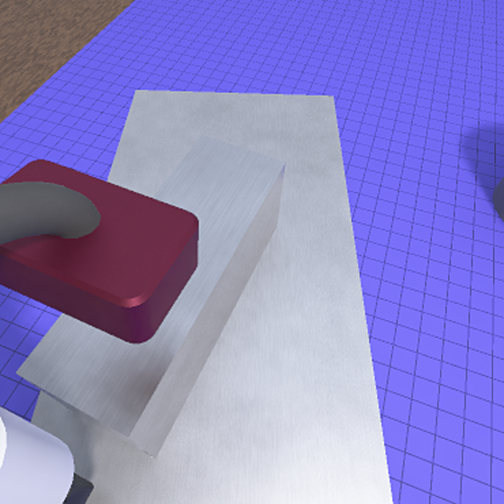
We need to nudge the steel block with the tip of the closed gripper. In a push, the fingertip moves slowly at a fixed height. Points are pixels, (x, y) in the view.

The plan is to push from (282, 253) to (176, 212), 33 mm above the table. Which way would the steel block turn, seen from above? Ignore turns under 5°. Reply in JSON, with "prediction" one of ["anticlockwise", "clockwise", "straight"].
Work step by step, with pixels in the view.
In the view, it goes mostly left.
The center of mass is at (181, 279).
The push's line passes above the center of mass.
Pushing left, above the center of mass, turns it counterclockwise.
Answer: {"prediction": "anticlockwise"}
